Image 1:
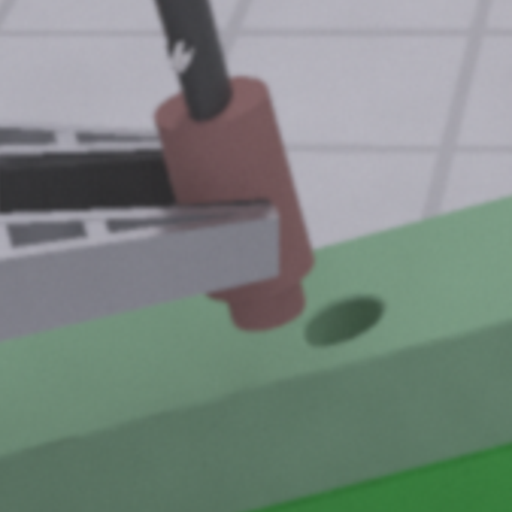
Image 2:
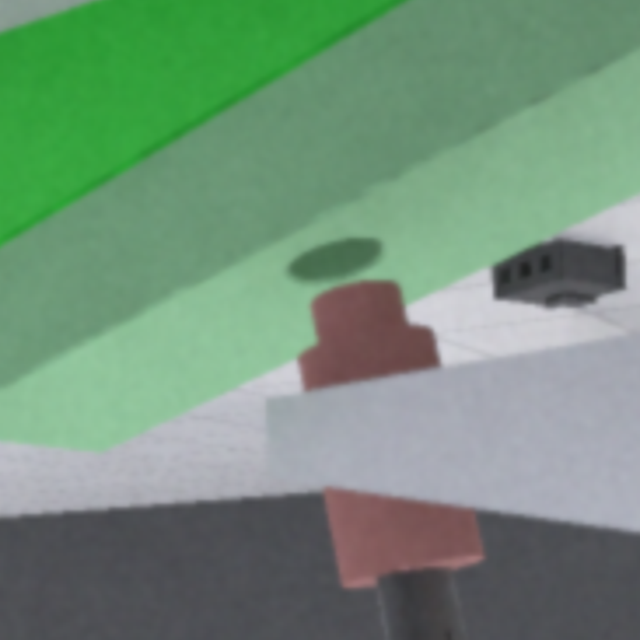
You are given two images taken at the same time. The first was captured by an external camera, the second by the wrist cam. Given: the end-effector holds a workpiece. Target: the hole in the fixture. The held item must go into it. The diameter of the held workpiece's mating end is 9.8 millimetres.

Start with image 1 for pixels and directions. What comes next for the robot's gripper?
Tilt the workpiece's rear end 6 degrees left, pivoting on its tip. Move the workpiece 8.3 mm right and 6.8 mm farther from the camera. Then slide it straight in.
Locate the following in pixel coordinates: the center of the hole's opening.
(342, 319)
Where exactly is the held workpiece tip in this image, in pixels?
(269, 313)
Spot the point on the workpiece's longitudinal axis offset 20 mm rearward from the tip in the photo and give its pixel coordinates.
(230, 173)
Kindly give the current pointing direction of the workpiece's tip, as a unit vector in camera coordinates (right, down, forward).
[0.22, 0.92, 0.32]
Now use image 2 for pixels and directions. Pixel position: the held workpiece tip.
(354, 294)
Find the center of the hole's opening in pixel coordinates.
(336, 261)
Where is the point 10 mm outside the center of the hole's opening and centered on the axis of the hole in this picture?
(358, 342)
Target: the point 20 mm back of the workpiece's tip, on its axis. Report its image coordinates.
(393, 477)
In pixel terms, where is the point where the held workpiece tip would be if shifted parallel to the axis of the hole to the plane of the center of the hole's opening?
(335, 223)
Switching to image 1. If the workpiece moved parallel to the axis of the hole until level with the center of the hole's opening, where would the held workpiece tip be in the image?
(291, 367)
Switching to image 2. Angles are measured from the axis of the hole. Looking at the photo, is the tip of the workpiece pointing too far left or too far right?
It's pointing too far right.
